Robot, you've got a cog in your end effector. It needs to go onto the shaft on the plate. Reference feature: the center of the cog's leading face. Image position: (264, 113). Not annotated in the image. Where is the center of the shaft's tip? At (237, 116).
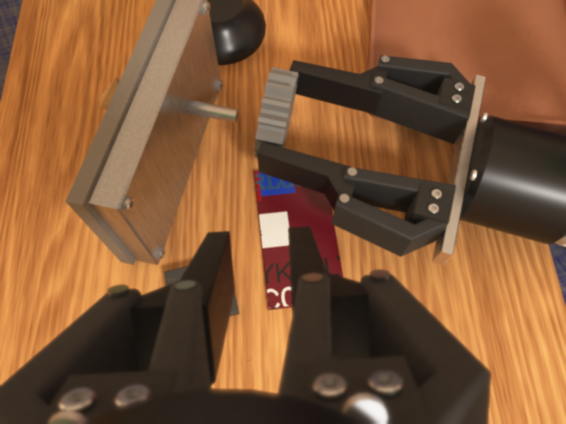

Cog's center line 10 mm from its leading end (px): (282, 116)
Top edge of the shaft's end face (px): (238, 109)
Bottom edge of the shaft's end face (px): (235, 122)
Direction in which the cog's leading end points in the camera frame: [-0.98, -0.20, 0.01]
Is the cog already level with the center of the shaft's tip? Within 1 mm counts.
No
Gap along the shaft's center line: 11.4 mm
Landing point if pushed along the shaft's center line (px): (243, 109)
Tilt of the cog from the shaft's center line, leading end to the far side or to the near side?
Near side
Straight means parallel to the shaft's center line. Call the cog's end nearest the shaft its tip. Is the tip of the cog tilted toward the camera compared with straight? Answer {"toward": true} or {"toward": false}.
{"toward": true}
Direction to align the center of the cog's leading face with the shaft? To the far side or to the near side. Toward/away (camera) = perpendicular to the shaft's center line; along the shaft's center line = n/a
Near side
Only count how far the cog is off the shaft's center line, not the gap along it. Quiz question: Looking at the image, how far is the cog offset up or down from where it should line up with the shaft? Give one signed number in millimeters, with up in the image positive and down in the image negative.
+4.3 mm
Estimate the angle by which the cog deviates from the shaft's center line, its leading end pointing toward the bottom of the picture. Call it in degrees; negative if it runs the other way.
0
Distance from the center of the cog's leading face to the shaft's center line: 14.1 mm
